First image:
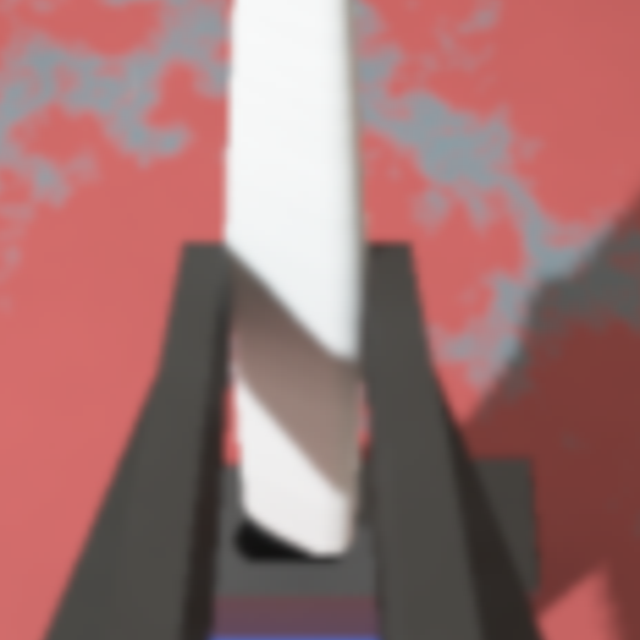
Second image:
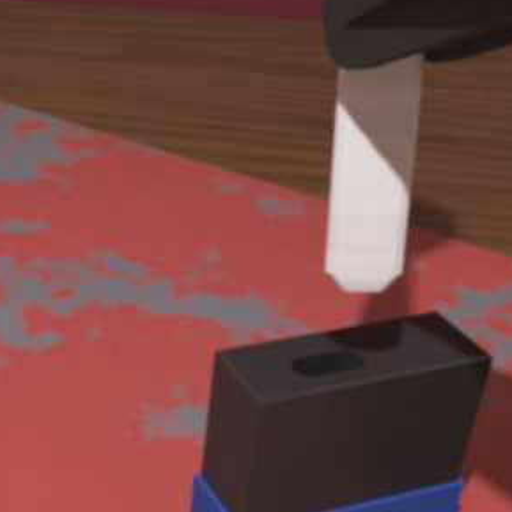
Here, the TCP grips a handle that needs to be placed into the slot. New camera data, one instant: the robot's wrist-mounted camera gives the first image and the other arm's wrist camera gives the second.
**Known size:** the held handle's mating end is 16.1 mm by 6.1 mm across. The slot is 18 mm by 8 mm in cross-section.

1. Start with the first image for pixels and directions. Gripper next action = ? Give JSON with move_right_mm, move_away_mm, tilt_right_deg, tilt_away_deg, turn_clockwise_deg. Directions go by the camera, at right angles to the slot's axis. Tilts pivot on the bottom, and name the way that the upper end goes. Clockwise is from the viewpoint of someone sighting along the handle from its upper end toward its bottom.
{"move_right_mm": -1.4, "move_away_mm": 4.7, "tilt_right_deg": -2, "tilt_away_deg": -11, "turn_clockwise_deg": -31}

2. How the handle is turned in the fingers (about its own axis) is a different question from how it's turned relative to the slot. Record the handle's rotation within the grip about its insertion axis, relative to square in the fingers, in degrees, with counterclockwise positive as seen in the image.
-31°

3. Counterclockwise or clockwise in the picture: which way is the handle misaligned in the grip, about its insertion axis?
clockwise
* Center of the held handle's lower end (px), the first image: [299, 530]
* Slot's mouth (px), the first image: [290, 540]
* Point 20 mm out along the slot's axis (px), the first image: [286, 503]
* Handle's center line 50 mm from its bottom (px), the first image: [297, 324]
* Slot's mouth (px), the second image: [327, 363]
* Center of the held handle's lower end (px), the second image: [361, 288]
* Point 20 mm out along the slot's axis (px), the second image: [342, 285]
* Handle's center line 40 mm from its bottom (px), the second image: [378, 95]
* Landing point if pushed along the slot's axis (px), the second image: [345, 372]
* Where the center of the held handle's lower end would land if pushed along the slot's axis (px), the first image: [301, 567]
